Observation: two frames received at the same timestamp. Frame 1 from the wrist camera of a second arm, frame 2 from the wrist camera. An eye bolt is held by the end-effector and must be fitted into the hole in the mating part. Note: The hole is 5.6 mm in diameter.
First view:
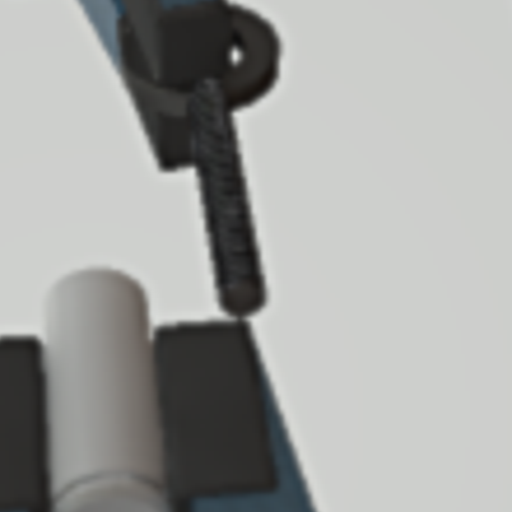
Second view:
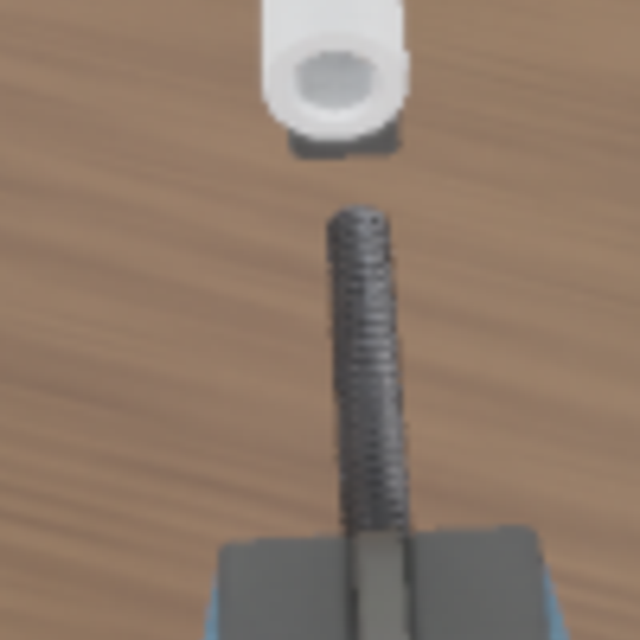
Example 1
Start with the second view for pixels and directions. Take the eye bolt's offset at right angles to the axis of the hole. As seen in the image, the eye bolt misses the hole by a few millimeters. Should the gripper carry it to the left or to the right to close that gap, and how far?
To the left, 1 mm

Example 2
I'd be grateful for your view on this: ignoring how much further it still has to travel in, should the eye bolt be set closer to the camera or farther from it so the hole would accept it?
closer

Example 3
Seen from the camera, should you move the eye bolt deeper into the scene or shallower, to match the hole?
Shallower
